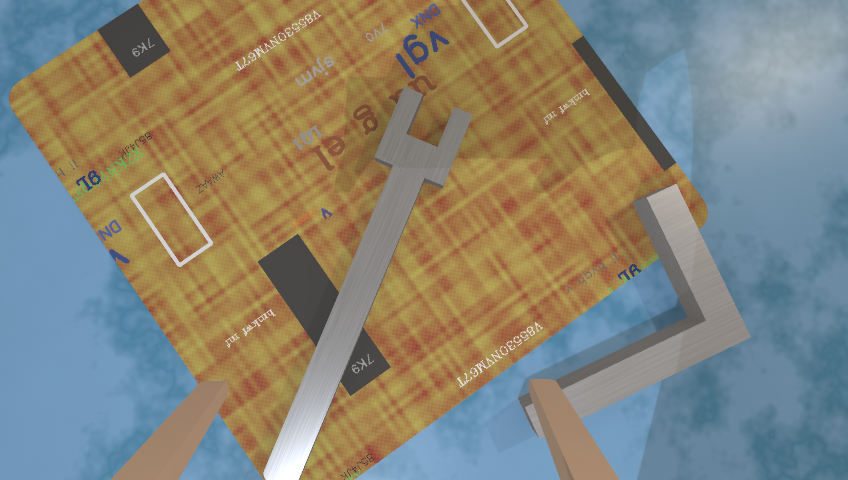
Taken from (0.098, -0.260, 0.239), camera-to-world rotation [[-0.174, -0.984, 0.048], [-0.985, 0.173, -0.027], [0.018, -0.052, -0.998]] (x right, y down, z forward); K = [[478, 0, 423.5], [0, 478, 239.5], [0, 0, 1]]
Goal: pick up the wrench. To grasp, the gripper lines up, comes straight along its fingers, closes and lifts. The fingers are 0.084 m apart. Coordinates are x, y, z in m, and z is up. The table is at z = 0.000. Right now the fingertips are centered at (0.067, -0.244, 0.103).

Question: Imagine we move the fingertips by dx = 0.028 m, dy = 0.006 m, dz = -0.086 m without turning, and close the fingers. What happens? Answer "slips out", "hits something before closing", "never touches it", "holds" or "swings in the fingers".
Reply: never touches it

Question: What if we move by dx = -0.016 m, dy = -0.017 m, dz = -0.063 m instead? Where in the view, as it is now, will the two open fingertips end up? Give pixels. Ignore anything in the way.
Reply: (335, 378) and (540, 377)

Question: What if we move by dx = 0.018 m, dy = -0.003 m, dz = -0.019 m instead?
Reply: (253, 311) and (514, 310)
